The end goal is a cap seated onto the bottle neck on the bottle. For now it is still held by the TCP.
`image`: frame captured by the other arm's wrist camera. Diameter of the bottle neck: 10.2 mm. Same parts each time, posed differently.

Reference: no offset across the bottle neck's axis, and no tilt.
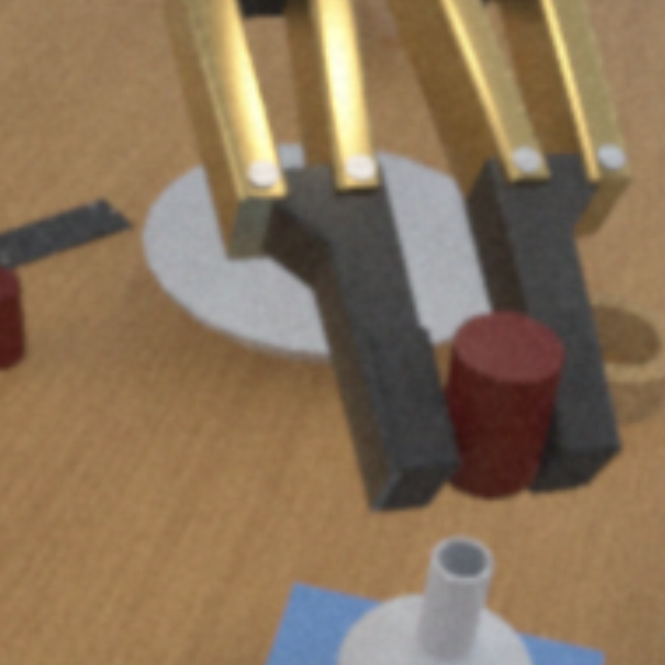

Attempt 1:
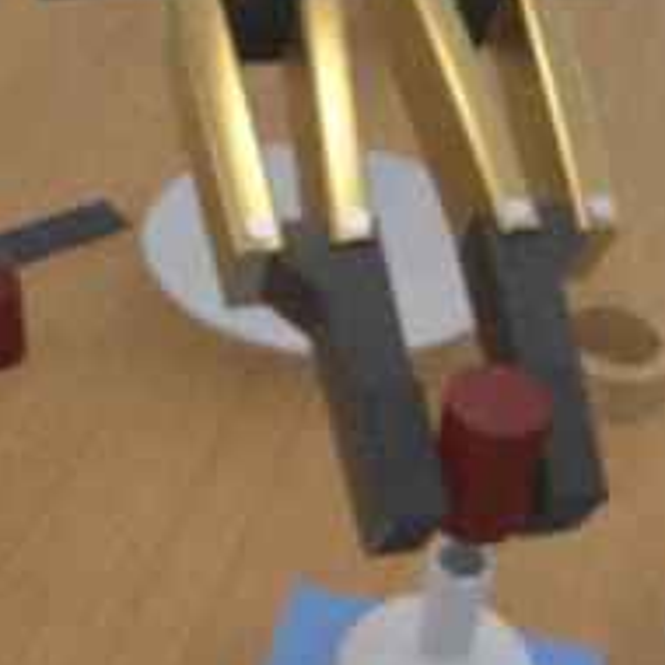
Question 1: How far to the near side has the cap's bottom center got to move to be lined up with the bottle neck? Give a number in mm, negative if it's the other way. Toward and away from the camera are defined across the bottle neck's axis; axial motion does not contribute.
-0.4
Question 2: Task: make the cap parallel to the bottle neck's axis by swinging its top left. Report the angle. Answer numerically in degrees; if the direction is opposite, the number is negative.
0
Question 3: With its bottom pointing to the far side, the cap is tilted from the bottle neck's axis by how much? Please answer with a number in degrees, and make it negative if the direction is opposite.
0
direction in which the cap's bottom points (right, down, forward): [-0.05, 0.71, 0.71]

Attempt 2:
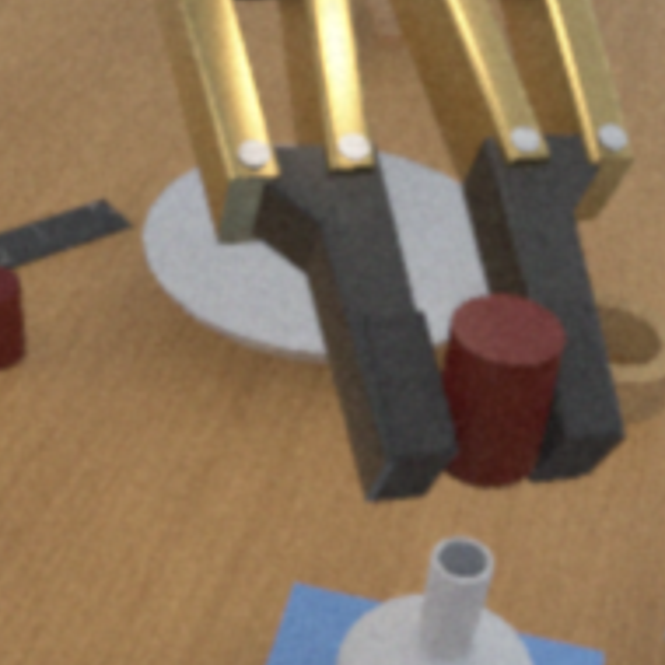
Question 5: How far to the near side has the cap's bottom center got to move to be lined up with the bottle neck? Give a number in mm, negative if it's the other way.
-4.0
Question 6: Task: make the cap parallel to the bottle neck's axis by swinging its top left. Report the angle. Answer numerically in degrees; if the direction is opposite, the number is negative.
0
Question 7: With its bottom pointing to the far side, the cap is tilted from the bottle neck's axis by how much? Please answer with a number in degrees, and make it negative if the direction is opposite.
0
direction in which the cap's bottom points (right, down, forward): [-0.05, 0.71, 0.70]

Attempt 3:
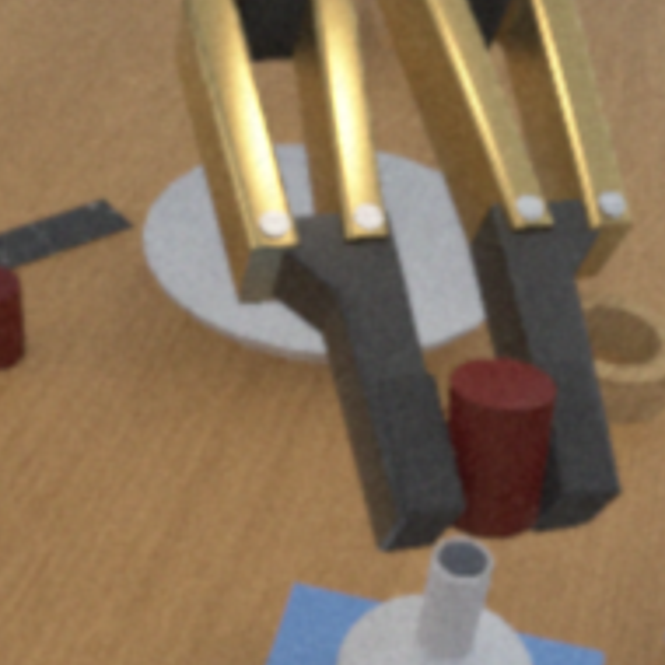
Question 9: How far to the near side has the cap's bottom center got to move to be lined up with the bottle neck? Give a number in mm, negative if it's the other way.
0.7
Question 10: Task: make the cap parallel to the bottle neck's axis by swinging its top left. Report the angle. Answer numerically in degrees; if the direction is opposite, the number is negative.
-4
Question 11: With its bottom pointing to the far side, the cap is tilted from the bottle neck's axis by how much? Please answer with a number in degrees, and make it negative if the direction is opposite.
-10
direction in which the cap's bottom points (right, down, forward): [-0.03, 0.83, 0.56]

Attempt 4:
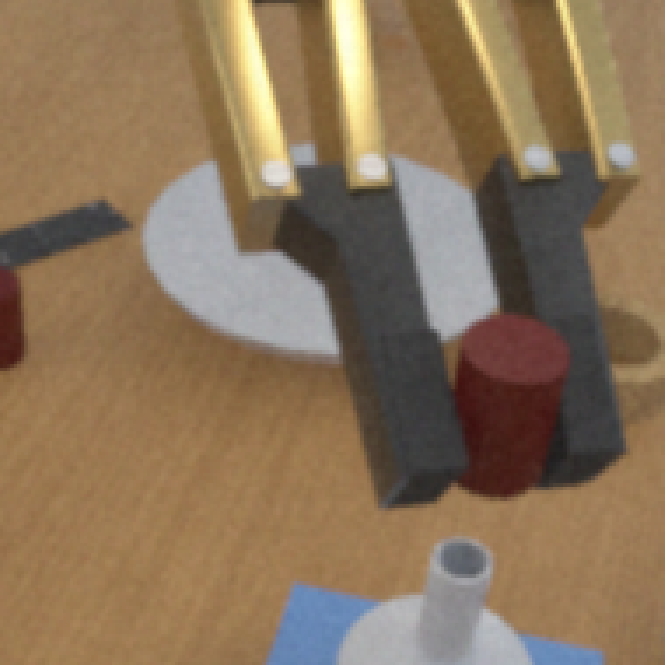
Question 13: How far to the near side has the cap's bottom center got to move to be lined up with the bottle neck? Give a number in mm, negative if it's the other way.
2.9
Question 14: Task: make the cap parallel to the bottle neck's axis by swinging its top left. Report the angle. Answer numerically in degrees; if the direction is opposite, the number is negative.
0
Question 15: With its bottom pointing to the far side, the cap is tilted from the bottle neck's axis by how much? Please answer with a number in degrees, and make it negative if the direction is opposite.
0
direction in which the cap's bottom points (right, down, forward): [-0.06, 0.70, 0.71]

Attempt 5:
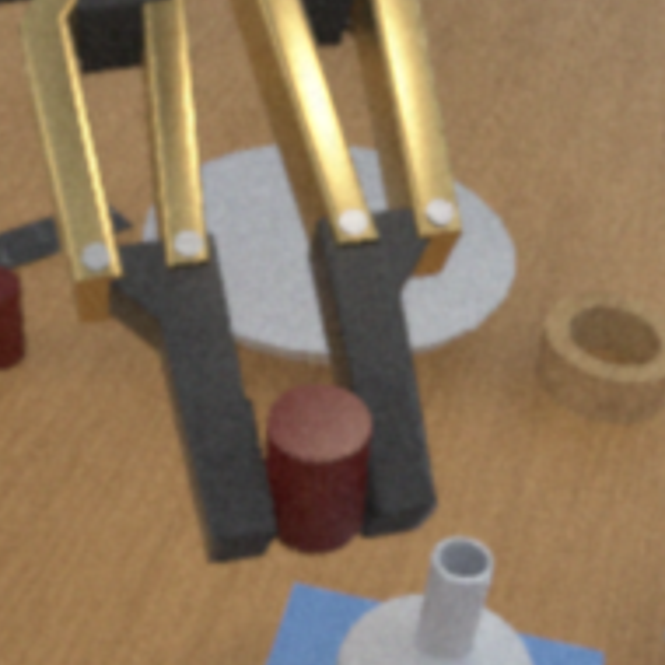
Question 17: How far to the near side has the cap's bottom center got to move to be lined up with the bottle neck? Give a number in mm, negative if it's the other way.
2.3
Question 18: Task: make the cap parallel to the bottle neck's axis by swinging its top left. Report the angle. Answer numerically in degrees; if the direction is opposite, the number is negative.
-2
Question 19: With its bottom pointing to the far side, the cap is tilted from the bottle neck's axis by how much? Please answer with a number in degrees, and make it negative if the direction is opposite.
6
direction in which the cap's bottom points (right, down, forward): [-0.01, 0.63, 0.77]

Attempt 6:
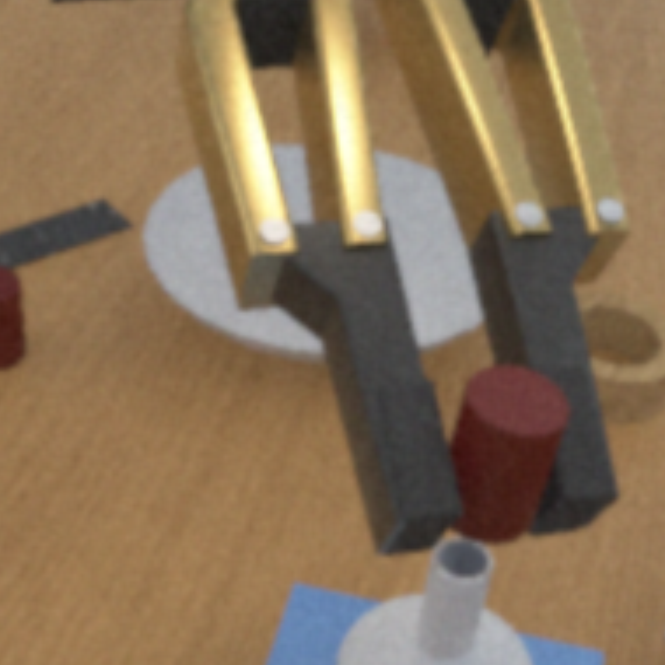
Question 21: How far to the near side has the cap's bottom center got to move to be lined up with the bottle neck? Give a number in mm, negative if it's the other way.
2.0
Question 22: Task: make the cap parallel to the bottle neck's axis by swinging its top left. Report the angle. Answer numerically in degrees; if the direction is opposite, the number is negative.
4
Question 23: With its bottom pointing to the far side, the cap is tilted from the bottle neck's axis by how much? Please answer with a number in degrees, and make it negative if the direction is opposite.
-2
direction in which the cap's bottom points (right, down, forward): [-0.12, 0.71, 0.70]

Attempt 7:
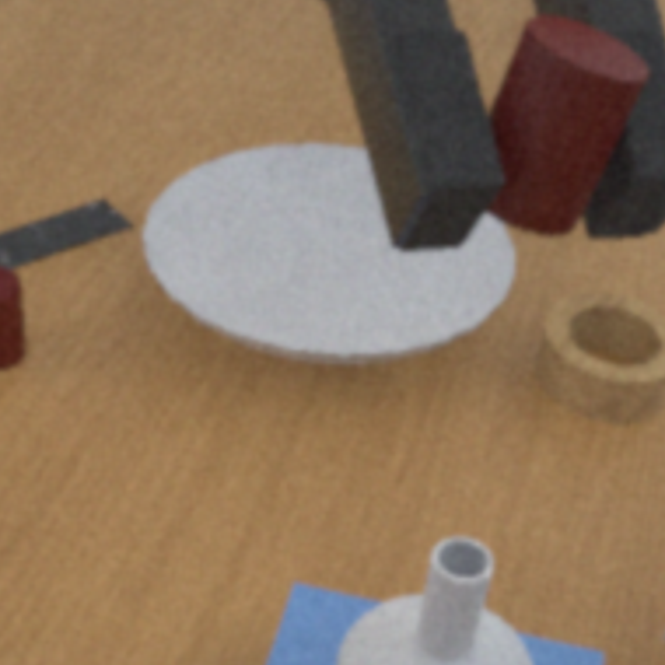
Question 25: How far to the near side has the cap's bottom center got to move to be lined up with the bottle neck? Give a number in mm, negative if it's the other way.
-3.1
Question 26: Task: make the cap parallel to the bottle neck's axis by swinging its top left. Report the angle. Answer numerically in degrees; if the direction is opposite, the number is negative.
12
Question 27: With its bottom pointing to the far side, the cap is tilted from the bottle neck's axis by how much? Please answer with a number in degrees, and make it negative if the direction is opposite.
-5
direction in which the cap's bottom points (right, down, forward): [-0.28, 0.70, 0.66]
